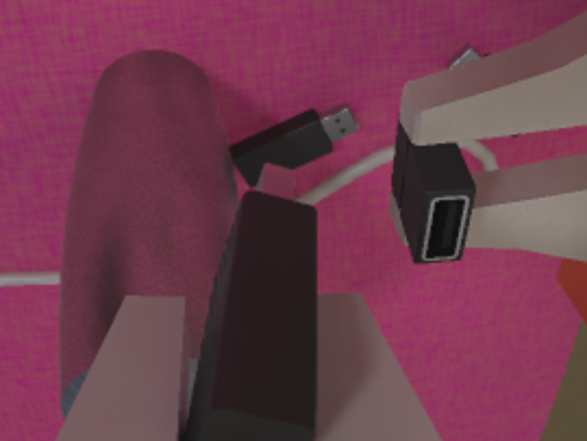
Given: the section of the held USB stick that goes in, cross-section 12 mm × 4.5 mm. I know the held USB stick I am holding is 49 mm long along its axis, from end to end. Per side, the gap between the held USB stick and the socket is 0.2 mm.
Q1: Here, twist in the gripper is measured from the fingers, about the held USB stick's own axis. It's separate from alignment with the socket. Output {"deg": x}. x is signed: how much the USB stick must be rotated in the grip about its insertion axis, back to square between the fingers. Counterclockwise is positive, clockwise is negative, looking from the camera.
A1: {"deg": 16.0}

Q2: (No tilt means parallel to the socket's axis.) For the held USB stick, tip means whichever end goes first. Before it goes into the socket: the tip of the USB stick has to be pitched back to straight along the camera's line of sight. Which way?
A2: Toward the lens

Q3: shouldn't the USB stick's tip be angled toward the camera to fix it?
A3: yes

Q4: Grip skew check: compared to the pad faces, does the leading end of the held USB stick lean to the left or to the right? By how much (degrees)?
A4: 5.6° right

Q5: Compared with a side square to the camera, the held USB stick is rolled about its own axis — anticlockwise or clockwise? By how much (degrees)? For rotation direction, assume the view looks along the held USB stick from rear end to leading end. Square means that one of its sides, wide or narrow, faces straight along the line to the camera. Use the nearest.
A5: 11.3° clockwise

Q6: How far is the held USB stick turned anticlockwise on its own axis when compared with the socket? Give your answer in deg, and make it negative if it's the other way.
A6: -15.7

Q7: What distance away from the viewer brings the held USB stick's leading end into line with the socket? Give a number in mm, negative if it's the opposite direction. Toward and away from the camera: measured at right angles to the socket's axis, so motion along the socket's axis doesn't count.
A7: 16.0

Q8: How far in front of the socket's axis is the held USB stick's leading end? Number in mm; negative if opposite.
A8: 16.0

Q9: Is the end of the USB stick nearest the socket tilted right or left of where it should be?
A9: right

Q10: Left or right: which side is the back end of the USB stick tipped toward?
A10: Left
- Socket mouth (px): [445, 229]
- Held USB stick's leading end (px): [268, 199]
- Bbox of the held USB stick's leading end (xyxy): [242, 161, 295, 234]
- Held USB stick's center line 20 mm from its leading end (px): [259, 286]
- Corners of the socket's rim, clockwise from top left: [435, 200], [465, 198], [454, 256], [424, 258]
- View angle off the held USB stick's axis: 33.2°
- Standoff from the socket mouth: 2.2 mm
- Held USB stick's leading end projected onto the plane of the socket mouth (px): [268, 189]
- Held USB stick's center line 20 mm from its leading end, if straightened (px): [275, 300]
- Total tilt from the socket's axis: 8.6°
